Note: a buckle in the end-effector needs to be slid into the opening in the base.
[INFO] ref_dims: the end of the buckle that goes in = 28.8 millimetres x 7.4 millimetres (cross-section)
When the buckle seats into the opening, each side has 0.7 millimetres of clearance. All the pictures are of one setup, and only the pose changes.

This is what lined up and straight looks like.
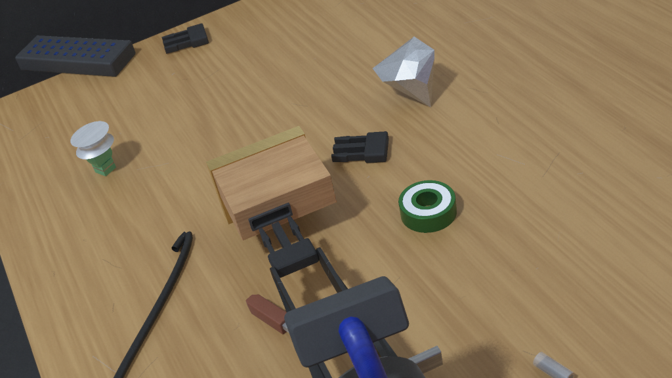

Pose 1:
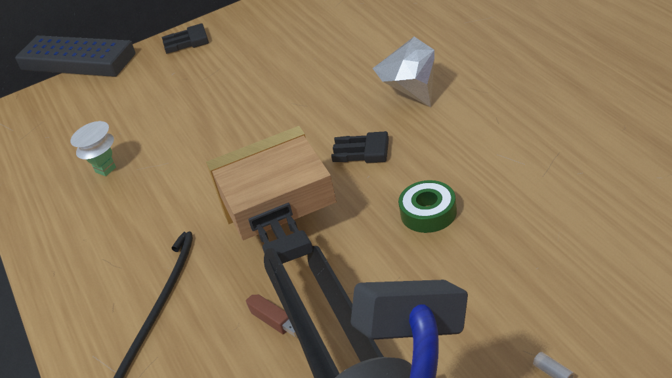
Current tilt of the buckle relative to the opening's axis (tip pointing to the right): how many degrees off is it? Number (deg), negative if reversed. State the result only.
0

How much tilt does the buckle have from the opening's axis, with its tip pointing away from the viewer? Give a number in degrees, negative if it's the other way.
10

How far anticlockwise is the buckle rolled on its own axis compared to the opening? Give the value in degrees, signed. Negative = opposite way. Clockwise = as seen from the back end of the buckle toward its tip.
-1
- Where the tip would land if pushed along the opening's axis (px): [272, 220]
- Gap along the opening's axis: 4 mm
